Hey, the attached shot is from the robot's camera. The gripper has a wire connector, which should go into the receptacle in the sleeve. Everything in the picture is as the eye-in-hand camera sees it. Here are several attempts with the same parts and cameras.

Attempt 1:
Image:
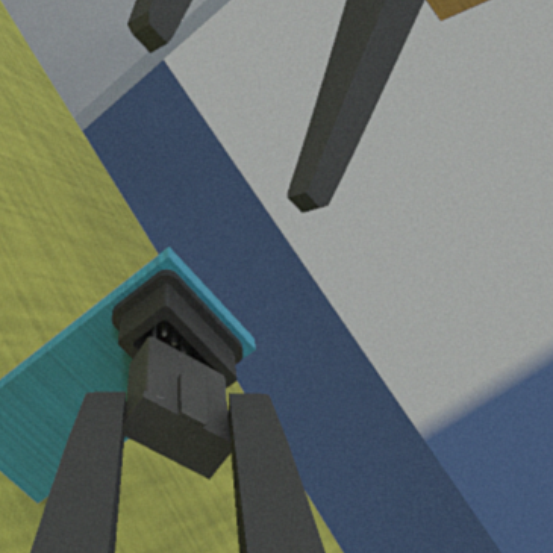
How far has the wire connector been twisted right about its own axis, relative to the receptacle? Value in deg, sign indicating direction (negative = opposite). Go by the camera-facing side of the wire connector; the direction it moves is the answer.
-18
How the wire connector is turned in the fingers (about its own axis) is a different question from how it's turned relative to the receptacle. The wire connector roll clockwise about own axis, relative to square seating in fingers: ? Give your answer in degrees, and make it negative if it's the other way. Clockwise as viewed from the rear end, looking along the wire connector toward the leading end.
32
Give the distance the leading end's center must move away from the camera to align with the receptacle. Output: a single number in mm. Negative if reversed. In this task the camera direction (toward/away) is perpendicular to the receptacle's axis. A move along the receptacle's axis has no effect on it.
0.3
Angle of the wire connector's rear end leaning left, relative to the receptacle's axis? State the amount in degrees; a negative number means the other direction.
0
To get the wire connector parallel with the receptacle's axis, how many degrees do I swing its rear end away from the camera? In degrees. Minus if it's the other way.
0

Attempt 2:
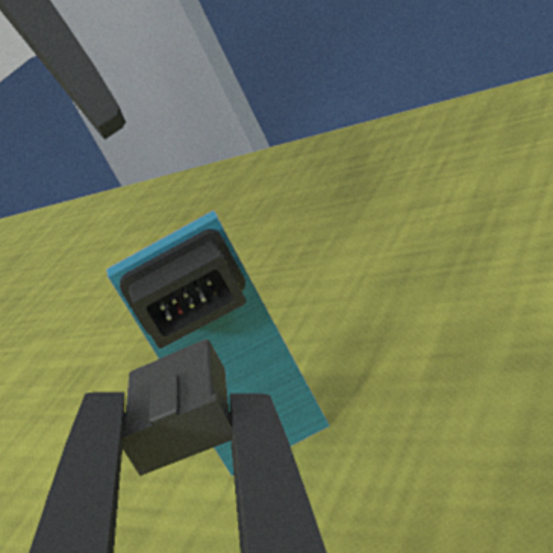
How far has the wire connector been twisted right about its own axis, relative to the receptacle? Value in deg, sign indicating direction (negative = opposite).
1
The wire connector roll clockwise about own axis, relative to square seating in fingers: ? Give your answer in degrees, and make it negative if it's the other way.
-27
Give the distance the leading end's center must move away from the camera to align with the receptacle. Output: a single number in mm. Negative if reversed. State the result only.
-1.0
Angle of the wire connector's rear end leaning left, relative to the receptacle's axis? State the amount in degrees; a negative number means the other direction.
8
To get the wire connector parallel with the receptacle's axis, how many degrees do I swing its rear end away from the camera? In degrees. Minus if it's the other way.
0
